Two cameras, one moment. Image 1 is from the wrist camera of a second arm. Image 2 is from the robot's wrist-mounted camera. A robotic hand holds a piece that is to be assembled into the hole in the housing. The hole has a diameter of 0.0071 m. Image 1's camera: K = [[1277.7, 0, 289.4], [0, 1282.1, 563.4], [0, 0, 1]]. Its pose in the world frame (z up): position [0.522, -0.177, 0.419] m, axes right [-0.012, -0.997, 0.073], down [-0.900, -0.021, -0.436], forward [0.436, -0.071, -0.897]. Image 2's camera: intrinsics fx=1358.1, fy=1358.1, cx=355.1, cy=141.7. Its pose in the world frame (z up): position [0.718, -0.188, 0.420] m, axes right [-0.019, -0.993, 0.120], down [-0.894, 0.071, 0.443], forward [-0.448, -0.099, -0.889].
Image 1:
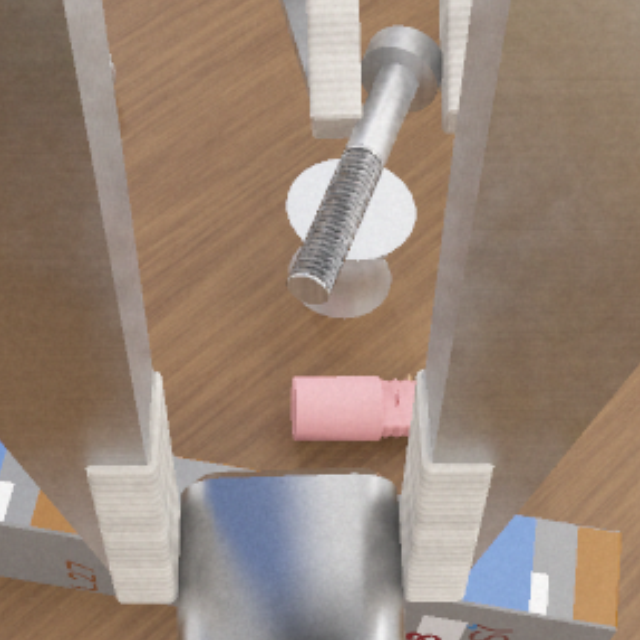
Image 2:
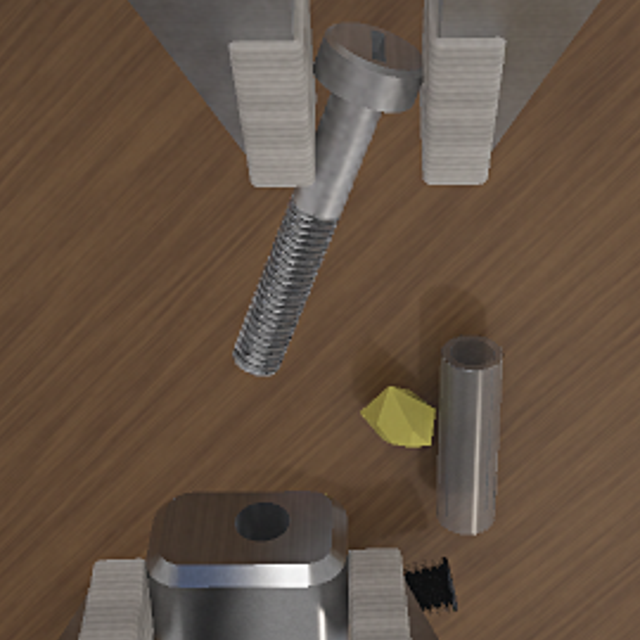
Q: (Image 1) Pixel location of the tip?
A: (307, 290)
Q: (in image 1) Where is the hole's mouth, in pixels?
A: (306, 499)
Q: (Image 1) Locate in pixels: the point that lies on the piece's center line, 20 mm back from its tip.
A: (357, 174)
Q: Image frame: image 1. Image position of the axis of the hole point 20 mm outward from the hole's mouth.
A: (303, 359)
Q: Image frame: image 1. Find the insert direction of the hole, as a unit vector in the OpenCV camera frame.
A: [0.01, 0.91, -0.42]
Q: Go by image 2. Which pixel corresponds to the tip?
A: (255, 360)
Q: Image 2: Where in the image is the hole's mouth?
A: (262, 521)
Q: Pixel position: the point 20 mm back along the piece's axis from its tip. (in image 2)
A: (309, 221)
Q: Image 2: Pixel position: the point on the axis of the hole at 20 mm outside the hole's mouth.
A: (254, 398)
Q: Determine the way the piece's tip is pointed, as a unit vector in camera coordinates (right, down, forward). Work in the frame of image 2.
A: [-0.33, 0.84, 0.43]
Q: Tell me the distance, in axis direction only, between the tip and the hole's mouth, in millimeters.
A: 28 mm
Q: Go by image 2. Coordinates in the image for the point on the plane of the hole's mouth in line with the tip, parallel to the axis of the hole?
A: (266, 540)
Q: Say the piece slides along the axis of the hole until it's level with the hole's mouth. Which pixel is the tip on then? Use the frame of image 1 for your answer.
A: (311, 486)
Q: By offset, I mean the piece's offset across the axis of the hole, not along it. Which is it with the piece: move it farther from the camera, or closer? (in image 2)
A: Move it farther from the camera, 3 mm.
